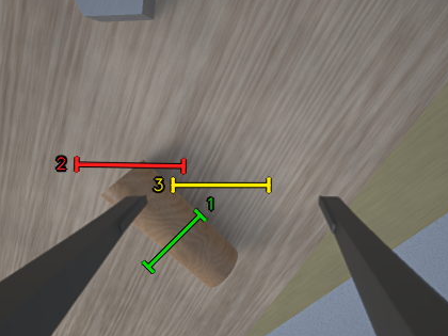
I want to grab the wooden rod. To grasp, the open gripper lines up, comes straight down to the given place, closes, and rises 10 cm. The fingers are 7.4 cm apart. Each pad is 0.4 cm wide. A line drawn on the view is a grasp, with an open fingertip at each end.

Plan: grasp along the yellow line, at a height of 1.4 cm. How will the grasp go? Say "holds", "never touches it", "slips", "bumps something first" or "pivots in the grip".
bumps something first
